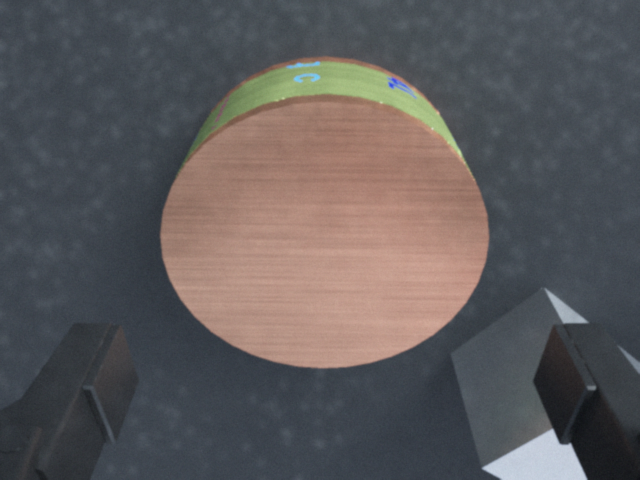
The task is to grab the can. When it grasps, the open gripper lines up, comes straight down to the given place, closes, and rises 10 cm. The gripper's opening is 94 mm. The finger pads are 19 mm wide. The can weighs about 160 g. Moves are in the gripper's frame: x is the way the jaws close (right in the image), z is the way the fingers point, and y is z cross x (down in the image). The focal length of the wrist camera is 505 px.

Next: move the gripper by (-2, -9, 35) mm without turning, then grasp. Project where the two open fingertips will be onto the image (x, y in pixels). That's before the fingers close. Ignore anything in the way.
(155, 235) and (497, 235)

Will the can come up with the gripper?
Yes

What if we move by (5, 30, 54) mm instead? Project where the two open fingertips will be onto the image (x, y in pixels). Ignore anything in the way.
(211, 295) and (480, 295)

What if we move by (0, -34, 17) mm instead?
(121, 188) and (553, 188)

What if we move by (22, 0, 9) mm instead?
(234, 324) and (619, 324)

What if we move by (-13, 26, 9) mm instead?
(115, 393) and (458, 393)

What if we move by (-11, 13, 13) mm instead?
(115, 350) and (470, 350)

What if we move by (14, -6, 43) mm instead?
(219, 227) and (542, 226)
